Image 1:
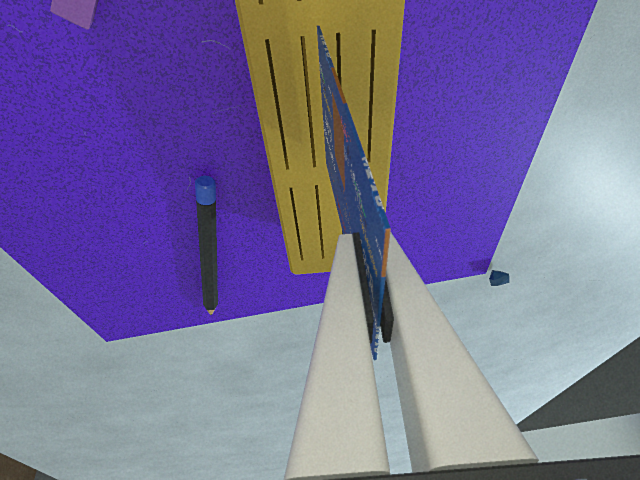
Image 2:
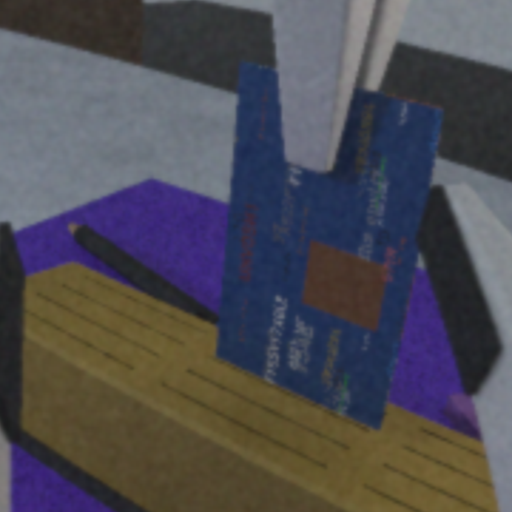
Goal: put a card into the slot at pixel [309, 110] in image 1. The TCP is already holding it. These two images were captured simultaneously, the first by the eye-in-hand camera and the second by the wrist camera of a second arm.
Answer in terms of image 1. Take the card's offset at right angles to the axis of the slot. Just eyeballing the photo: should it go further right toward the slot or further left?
It should go further left.

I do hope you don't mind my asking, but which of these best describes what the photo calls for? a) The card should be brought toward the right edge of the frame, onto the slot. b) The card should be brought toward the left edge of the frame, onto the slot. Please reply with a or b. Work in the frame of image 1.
b

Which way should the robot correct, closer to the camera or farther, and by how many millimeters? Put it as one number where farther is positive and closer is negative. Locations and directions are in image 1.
+4.8 mm

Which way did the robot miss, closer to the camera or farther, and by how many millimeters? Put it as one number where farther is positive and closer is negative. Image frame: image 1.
-4.8 mm

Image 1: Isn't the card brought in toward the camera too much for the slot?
Yes

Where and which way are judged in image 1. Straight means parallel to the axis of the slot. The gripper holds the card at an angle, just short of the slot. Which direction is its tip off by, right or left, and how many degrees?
Left, 5 degrees

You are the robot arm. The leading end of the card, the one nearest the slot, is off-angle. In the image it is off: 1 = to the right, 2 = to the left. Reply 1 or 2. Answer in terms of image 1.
2

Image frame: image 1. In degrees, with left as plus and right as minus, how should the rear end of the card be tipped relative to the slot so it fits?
+5°
